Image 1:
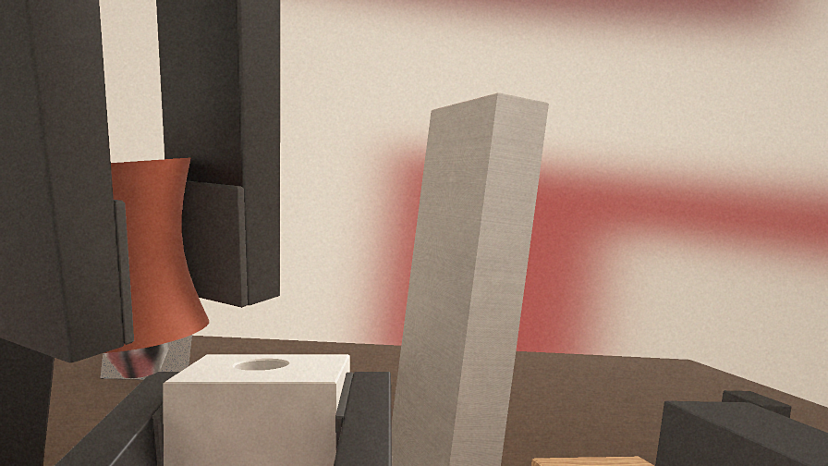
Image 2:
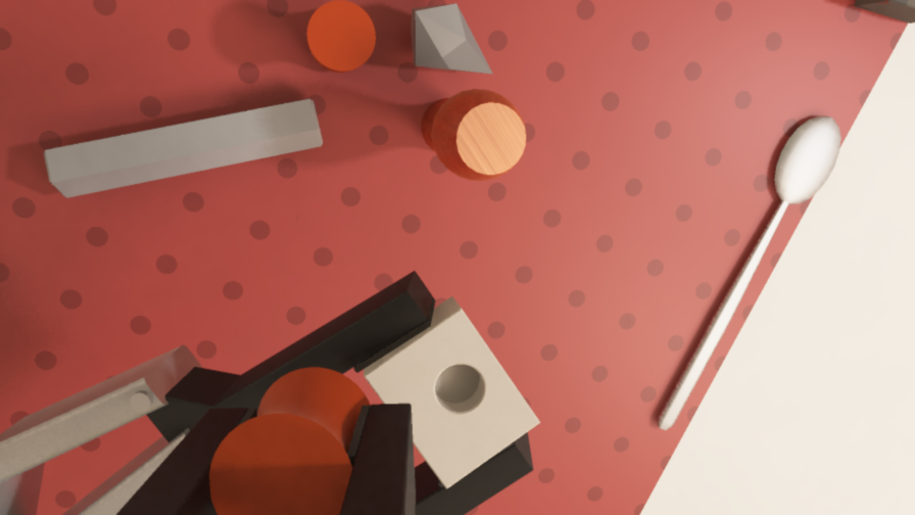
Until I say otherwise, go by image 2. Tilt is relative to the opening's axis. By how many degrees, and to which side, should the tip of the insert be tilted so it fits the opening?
7° to the left
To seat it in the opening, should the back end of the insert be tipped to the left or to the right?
right
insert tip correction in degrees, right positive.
-7
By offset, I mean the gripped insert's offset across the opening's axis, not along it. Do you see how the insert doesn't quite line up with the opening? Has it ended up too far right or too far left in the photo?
It's ended up too far left.
